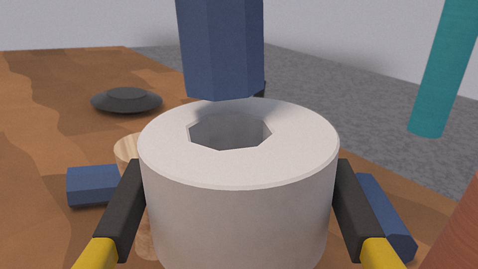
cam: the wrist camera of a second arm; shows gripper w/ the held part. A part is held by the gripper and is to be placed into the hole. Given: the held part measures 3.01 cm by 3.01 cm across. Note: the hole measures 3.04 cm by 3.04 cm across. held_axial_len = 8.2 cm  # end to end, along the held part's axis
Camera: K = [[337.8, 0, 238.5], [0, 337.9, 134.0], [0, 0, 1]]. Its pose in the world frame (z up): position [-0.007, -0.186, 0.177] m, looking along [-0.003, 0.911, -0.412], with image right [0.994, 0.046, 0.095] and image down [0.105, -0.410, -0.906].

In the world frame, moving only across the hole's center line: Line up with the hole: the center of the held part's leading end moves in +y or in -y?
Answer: -y
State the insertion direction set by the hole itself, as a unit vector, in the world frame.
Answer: [0.10, 0.04, -0.99]
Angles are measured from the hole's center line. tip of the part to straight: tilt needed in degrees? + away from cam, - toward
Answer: +2°
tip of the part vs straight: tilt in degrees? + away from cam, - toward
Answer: -2°
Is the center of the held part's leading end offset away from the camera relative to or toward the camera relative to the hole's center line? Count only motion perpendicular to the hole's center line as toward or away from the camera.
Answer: away
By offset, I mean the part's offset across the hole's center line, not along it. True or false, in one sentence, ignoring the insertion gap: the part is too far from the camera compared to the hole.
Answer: True, it is too far from the camera.
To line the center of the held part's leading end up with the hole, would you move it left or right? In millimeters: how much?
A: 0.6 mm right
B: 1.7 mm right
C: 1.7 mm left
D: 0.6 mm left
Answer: B
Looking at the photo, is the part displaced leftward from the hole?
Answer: Yes
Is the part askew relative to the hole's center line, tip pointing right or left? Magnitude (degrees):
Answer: 2° right
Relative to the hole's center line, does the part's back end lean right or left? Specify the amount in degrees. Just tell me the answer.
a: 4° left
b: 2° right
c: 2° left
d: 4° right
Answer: c
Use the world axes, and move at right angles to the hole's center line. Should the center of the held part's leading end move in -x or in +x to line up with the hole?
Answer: +x
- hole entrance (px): (229, 128)
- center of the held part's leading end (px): (223, 87)
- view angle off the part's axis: 73°
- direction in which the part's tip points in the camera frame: [0.05, 0.90, 0.42]
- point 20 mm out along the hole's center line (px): (228, 77)
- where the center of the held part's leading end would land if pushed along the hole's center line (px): (224, 115)
